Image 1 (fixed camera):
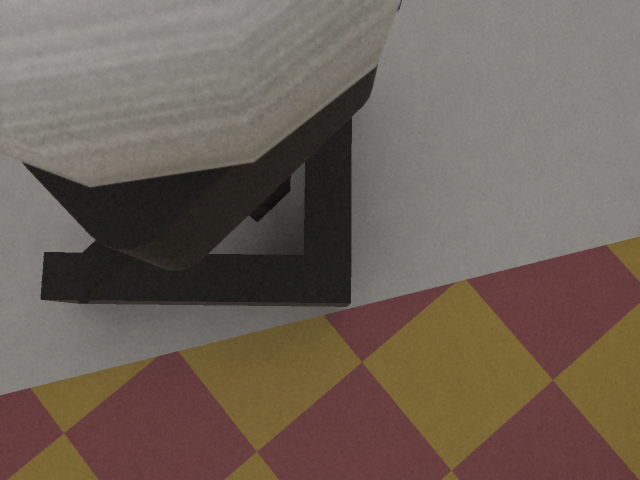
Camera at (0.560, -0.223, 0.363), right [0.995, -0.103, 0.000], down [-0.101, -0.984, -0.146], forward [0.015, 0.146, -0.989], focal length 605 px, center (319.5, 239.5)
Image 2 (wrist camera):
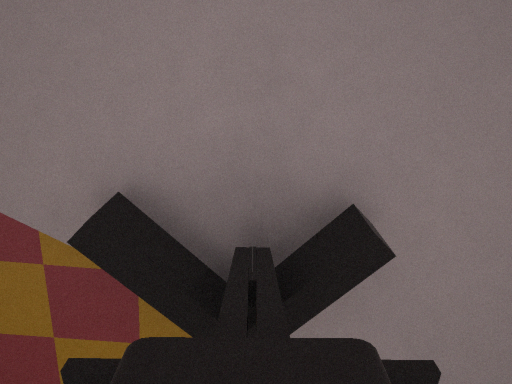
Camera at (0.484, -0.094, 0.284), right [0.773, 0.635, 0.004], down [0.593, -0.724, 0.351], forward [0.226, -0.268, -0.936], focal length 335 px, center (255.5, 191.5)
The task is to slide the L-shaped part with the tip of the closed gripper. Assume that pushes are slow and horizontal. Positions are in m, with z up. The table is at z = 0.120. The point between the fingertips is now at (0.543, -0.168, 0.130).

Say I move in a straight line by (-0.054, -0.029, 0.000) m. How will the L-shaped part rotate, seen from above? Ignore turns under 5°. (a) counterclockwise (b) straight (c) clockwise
a
